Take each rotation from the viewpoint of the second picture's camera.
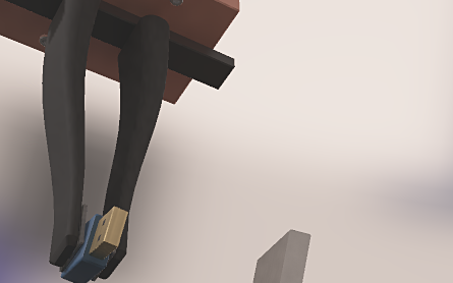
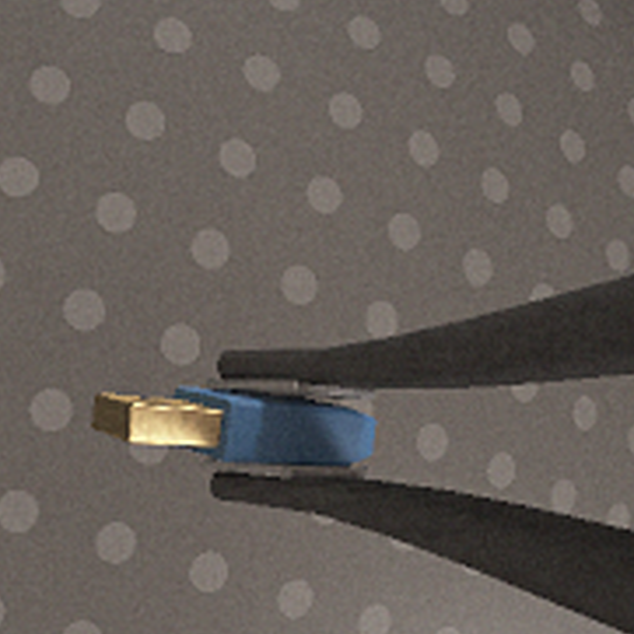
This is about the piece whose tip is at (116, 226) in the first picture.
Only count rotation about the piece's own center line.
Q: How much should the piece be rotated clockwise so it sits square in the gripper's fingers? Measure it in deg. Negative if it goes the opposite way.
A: -6
